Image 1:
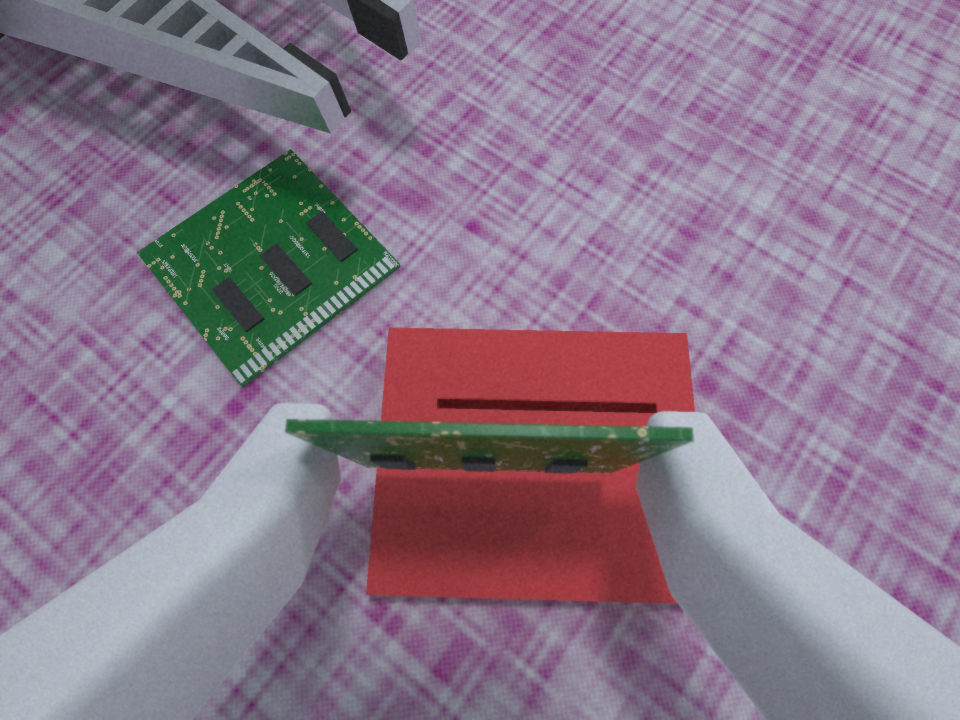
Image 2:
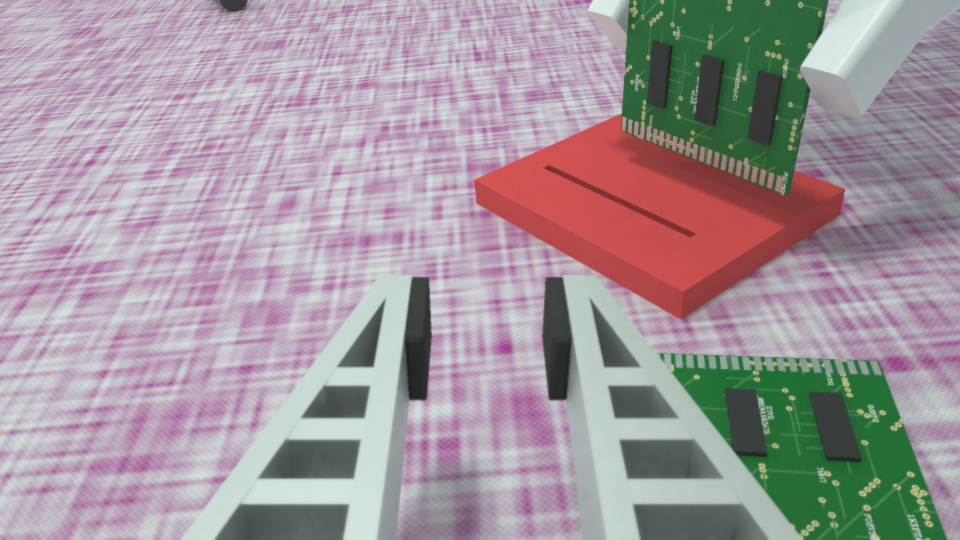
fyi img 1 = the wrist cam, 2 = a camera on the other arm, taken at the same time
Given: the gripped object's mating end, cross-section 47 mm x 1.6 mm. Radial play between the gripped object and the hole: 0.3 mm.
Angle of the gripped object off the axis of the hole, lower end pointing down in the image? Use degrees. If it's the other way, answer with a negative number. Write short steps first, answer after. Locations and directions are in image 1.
Lower end at (488, 466)
30 mm back along its center line: (488, 447)
If it were straight, that would be at (489, 434)
The difference has a component of 13.1 px down in the image
At about 6.88 px/mm, that's 13.1 / 6.88 = 1.9 mm
Its tail end leans asin(1.9 / 30) = 4° that way, so its lower end points up in the image
So: -4

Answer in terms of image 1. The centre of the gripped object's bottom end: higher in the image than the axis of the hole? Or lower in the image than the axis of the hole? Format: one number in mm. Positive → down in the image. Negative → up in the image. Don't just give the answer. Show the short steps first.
Lower end at (488, 466), hole at (546, 405)
Gap along the axis ≈ 8.6 mm
Pushed straight in, it lands at (488, 472)
Its miss has a component of 67.2 px down in the image
Scale that way ≈ 4.65 px/mm
Offset = 67.2 / 4.65 = 14.5 mm
So: 14.5

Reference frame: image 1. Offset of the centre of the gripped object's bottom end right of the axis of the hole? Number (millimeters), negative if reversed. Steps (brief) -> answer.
Lower end at (488, 466), hole at (546, 405)
Gap along the axis ≈ 8.6 mm
Pushed straight in, it lands at (488, 472)
Its miss has a component of 59.4 px left
Scale that way ≈ 4.7 px/mm
Offset = 59.4 / 4.7 = 12.6 mm
So: -12.6
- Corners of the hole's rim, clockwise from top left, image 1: (437, 398), (656, 403), (657, 412), (436, 408)
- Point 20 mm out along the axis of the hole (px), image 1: (557, 377)
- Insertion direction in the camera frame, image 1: [0.01, 0.33, 0.94]
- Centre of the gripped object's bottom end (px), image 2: (697, 159)
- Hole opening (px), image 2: (613, 197)
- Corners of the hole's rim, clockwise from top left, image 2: (543, 167), (549, 164), (696, 232), (690, 236)
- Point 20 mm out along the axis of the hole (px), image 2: (614, 119)
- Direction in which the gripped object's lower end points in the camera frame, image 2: [0.03, 0.84, 0.54]
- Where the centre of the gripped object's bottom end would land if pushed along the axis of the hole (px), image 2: (695, 192)

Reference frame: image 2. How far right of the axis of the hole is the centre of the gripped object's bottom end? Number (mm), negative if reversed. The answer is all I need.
18.9

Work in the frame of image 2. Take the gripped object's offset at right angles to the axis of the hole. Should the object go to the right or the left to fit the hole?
It should go to the left.
